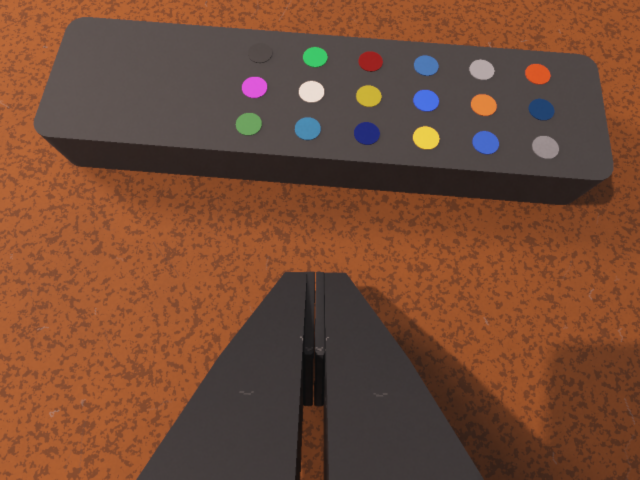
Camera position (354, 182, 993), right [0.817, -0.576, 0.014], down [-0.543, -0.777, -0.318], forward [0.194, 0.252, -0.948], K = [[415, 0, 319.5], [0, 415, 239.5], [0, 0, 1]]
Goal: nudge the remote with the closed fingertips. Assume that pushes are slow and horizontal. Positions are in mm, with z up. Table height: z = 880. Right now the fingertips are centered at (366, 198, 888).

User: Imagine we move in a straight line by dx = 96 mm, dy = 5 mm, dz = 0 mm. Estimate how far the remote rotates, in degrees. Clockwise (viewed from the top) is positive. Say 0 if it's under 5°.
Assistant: -19

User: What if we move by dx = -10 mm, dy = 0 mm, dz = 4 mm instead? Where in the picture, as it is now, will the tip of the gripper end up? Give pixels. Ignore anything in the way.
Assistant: (281, 316)
